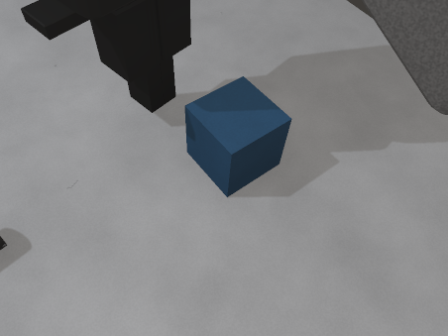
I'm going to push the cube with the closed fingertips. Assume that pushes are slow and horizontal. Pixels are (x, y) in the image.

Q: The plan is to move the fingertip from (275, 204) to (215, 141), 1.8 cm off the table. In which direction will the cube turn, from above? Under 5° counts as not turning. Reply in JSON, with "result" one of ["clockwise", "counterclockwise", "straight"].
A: {"result": "clockwise"}
